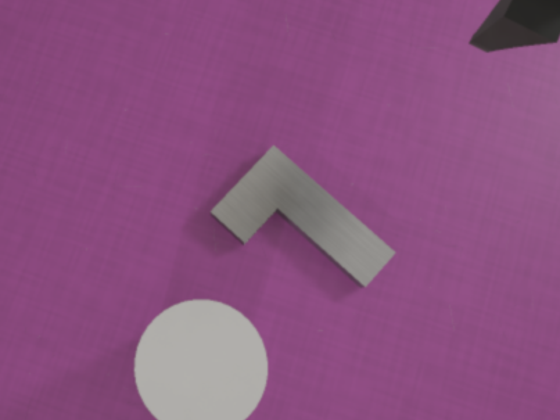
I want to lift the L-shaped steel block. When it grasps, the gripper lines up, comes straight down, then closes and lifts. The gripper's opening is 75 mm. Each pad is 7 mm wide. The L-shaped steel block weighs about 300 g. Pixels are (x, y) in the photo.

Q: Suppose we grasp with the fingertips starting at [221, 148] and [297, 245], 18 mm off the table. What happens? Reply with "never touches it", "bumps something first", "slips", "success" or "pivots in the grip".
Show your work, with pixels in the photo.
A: Way in: clear.
Between the pads: nothing. They close 8 mm short of it.
Answer: never touches it
